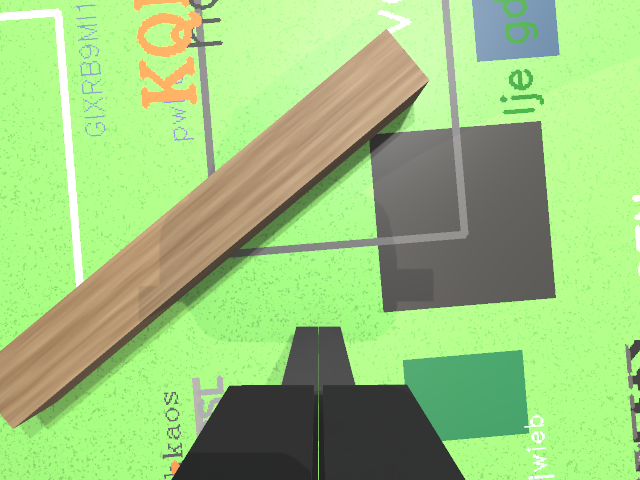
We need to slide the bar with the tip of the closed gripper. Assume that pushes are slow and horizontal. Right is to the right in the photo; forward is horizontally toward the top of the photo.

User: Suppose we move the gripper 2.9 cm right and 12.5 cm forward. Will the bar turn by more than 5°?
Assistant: Yes

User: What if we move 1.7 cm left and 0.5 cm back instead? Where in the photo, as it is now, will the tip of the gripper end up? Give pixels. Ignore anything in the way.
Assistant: (283, 354)
